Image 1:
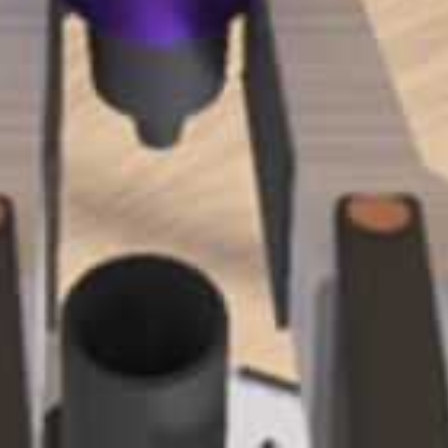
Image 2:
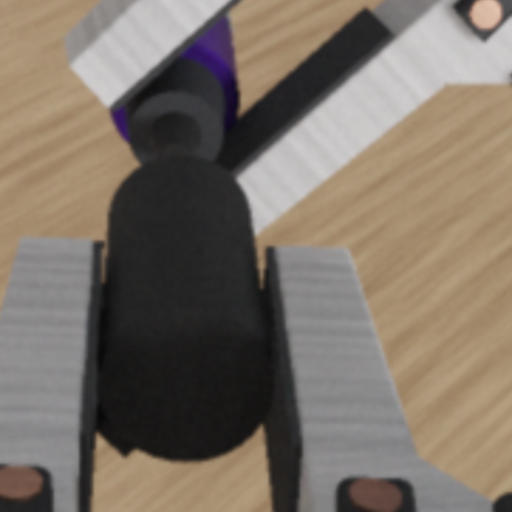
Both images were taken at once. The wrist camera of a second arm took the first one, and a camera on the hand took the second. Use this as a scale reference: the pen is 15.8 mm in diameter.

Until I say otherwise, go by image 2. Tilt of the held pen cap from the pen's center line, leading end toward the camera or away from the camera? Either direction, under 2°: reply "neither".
neither
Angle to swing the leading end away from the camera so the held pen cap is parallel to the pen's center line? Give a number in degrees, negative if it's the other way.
-0.7
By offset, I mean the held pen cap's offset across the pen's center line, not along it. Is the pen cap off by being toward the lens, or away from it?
Toward the lens, 2.6 mm.
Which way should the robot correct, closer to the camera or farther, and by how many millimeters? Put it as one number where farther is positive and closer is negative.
+2.6 mm
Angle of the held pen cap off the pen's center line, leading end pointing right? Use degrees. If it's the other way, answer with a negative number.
-0.3
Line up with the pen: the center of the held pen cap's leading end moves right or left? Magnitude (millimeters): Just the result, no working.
Left, 0.3 mm
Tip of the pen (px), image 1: (158,134)
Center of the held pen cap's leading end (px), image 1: (144,316)
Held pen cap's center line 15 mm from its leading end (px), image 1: (144,414)
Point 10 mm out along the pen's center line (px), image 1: (159,206)
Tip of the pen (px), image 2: (176,159)
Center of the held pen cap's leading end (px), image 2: (179,220)
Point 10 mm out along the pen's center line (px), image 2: (176,190)
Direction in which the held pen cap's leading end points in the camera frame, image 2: [0.01, -0.25, 0.97]
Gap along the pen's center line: 24.1 mm
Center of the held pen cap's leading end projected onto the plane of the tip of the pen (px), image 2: (177,142)
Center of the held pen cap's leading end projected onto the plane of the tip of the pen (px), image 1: (142,147)
